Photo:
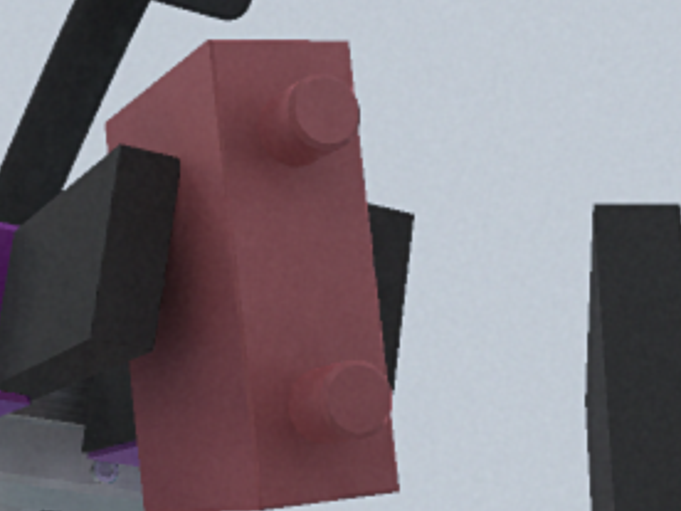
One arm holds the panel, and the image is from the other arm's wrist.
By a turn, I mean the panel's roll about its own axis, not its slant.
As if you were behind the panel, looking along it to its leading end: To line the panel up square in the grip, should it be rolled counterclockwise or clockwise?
counterclockwise

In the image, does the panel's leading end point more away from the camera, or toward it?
toward

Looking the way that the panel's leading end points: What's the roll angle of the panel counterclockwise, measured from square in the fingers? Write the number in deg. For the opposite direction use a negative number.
-15
